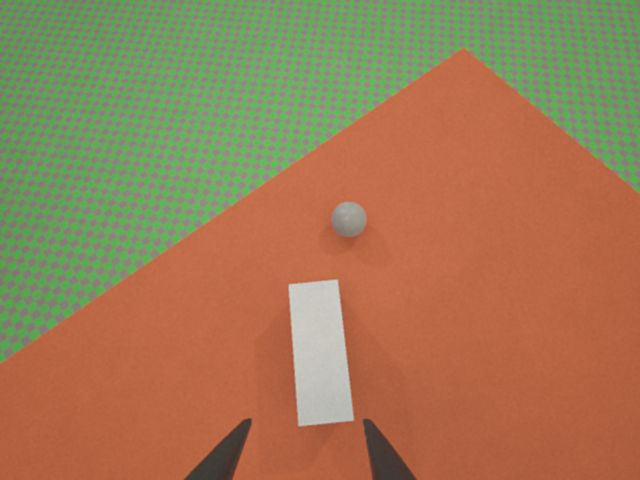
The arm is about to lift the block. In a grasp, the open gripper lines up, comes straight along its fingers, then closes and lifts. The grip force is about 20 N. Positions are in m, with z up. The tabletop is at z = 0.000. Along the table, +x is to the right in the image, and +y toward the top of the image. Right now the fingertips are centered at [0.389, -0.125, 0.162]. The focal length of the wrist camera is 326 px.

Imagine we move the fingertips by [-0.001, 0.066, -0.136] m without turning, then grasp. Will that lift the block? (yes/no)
yes

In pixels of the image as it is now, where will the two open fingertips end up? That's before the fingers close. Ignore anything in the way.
[289, 305] and [343, 304]

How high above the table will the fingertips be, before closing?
0.026 m

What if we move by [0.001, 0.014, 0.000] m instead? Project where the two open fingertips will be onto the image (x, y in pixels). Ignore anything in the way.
[256, 386] and [364, 386]

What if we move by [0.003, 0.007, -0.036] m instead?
[273, 392] and [361, 391]

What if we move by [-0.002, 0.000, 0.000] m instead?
[248, 421] and [359, 421]

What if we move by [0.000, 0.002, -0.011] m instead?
[257, 412] and [360, 412]
